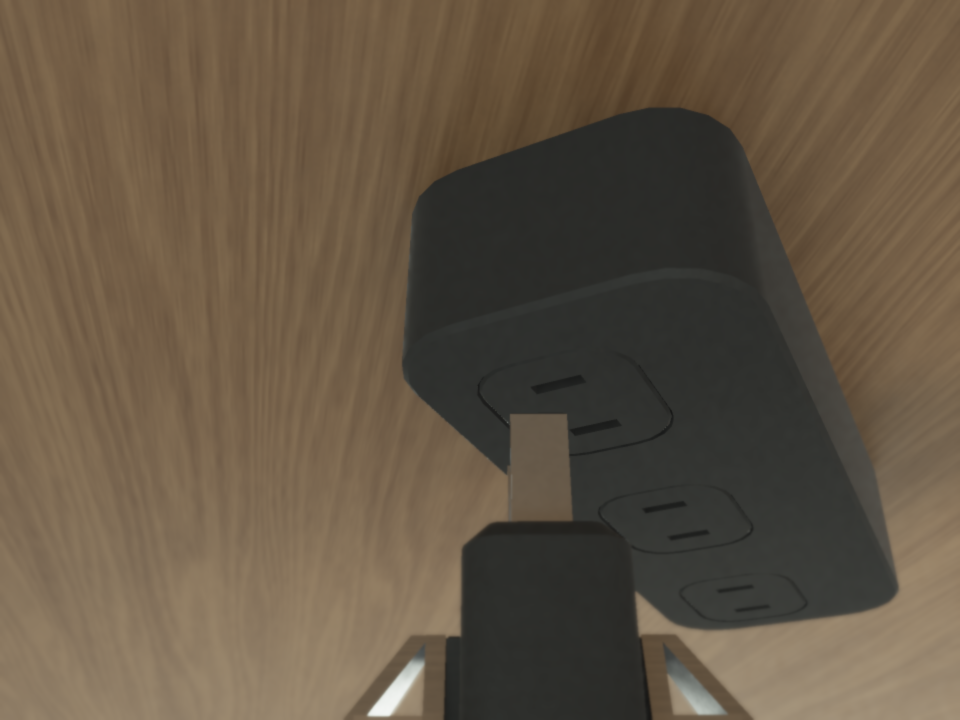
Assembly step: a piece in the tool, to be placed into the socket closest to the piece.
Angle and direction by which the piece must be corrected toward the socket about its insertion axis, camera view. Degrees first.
27° counterclockwise

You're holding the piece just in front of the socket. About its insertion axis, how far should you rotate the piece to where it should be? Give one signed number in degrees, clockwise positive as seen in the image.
-27°

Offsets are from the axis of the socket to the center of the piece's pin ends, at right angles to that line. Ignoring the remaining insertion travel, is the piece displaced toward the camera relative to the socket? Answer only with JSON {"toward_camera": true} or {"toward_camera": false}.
{"toward_camera": true}

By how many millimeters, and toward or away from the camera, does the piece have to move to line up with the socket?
10.8 mm away from the camera.

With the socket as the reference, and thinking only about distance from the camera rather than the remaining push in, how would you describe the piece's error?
Closer to the camera than the target

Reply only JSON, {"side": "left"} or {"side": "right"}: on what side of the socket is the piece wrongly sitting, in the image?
{"side": "left"}
